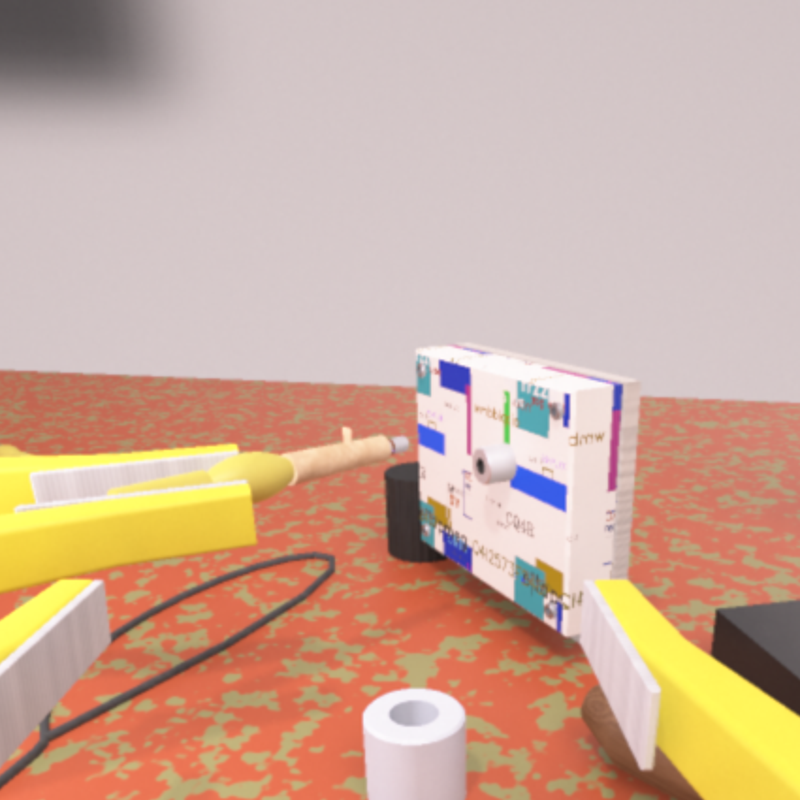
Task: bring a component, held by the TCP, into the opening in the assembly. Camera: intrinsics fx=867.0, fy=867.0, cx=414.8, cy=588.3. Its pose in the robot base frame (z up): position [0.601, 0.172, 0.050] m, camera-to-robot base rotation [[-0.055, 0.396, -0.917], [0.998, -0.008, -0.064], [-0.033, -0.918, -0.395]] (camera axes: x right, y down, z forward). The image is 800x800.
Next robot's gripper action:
Swing the component's back end 4 degrees toward the top of the picture and 17 degrees further from the camera, pivoting on its tip. Move the component 8.5 mm toward the bottom of the picture and 2.5 mm further from the camera. Then push it straight in.

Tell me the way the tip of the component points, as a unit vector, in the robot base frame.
[-0.72, 0.70, -0.02]

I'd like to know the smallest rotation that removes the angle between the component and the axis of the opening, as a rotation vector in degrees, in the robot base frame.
[1, 1, -17]

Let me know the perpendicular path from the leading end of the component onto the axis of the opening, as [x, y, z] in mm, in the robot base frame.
[0.0, 0.0, -8.9]

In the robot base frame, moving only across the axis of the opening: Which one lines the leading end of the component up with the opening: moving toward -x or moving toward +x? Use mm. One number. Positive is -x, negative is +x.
0.0

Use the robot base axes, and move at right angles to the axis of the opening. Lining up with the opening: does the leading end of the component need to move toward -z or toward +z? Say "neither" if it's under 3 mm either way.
-z
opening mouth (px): x=480, y=466
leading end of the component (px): x=403, y=443
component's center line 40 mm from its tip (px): x=266, y=474
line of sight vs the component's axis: 50 degrees
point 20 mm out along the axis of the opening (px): x=411, y=477
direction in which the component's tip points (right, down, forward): [0.74, -0.27, 0.62]
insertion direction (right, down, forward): [0.90, -0.20, 0.39]
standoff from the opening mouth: 21.6 mm
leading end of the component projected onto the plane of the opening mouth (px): x=480, y=432
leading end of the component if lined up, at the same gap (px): x=405, y=478
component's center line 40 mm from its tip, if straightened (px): x=244, y=467
